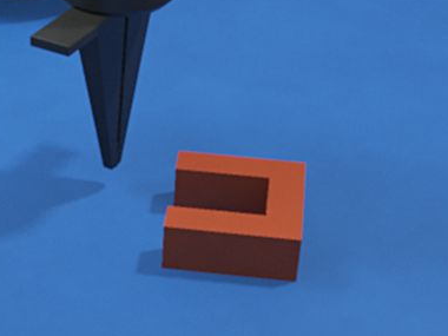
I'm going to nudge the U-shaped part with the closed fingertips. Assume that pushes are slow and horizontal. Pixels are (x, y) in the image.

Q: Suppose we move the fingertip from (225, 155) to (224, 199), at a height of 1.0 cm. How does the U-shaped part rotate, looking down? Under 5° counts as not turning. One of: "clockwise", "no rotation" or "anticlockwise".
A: anticlockwise
